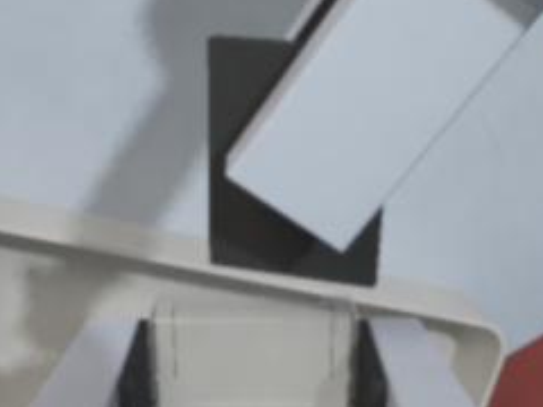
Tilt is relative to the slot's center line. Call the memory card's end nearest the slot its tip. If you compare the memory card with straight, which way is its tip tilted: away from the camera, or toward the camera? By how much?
Away from the camera, 2.0 degrees
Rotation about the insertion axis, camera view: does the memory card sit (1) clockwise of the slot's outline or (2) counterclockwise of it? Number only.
1
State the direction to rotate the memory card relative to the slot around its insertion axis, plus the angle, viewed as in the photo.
counterclockwise, 17.8°
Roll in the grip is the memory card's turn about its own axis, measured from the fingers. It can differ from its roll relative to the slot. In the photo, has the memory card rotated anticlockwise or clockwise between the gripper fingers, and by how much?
It has rotated 17.8° clockwise between the fingers.
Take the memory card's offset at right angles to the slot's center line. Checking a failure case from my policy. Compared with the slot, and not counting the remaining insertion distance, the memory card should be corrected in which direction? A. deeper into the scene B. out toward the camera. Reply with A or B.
A
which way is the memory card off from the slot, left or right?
right
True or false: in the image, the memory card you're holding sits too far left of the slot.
False
